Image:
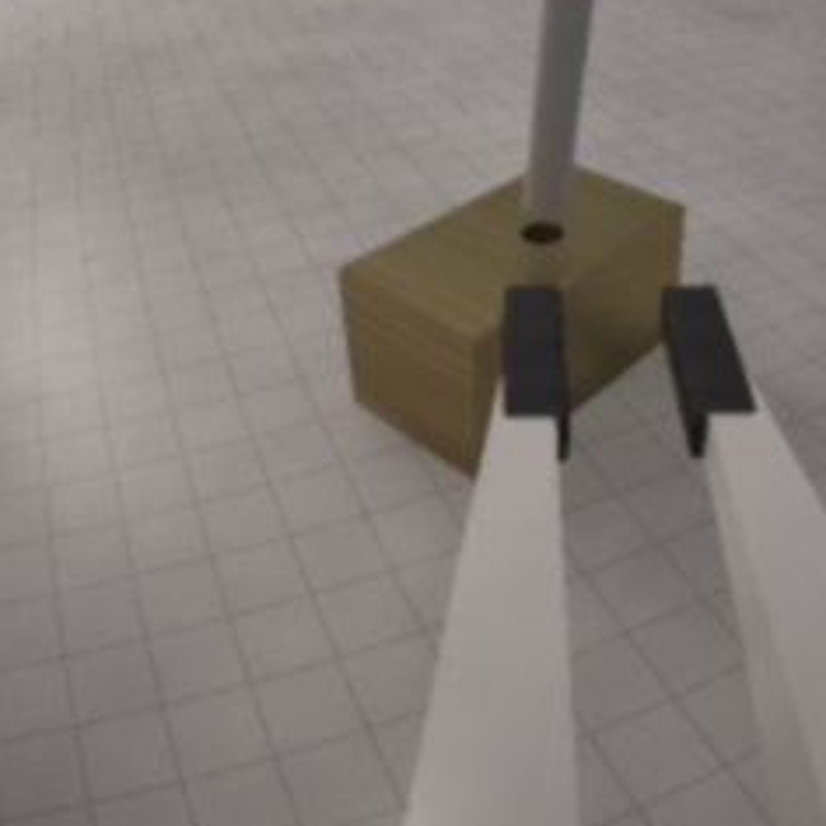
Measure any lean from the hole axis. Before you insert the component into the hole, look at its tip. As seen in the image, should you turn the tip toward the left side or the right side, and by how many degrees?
The right side, 4 degrees
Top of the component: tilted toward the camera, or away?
Toward
